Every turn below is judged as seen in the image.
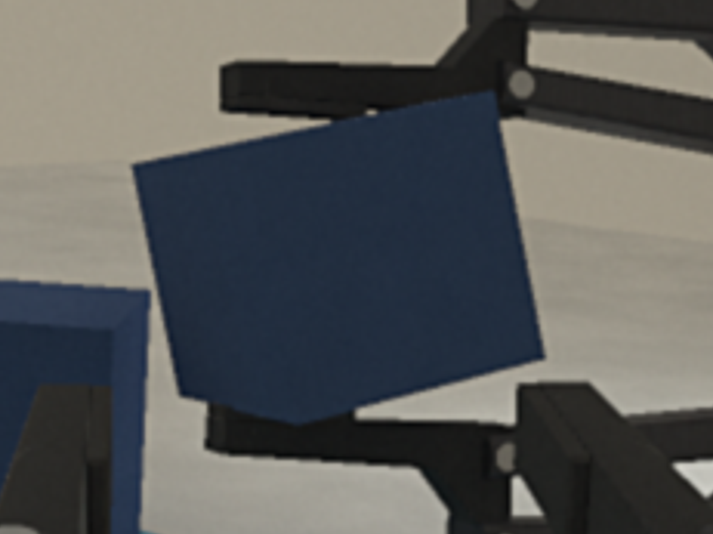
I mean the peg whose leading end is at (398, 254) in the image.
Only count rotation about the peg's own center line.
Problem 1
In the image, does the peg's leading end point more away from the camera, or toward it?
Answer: Toward
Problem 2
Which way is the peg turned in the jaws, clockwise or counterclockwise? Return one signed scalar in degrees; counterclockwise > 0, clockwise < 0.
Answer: 15
